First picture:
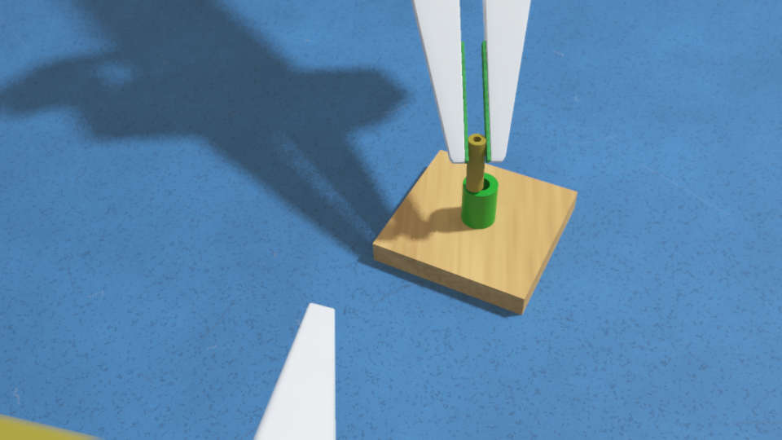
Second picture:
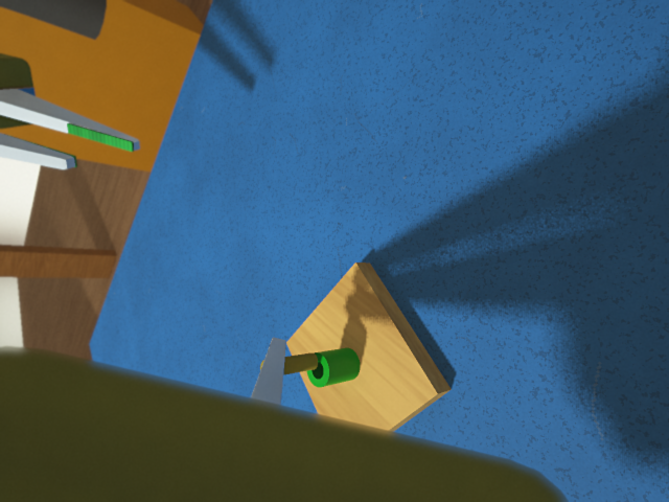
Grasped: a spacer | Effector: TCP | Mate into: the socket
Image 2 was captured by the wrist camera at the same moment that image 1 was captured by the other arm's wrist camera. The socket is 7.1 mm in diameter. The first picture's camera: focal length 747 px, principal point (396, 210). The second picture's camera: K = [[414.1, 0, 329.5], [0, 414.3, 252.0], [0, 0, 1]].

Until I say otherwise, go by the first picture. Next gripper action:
Shift the spacer 2 mm to the right and 3 mm away from the viewer. Then slide it straight in.

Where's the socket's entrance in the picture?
(480, 184)

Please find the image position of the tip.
(474, 186)

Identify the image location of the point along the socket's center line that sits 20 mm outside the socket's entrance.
(483, 142)

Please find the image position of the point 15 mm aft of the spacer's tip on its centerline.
(476, 155)

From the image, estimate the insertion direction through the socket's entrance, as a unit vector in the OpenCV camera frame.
[0.03, 0.71, 0.71]

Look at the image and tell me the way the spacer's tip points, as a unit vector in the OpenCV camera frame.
[0.03, 0.71, 0.70]

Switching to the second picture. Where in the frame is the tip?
(312, 361)

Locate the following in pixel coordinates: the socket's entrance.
(317, 369)

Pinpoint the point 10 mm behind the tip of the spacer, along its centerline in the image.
(292, 364)

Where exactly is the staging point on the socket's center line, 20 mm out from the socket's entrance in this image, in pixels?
(275, 377)

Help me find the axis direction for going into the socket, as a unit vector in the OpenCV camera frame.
[0.72, 0.05, 0.69]

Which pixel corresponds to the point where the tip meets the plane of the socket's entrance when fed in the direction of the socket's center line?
(315, 360)

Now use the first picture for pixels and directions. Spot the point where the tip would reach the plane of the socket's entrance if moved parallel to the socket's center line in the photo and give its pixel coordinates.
(474, 188)
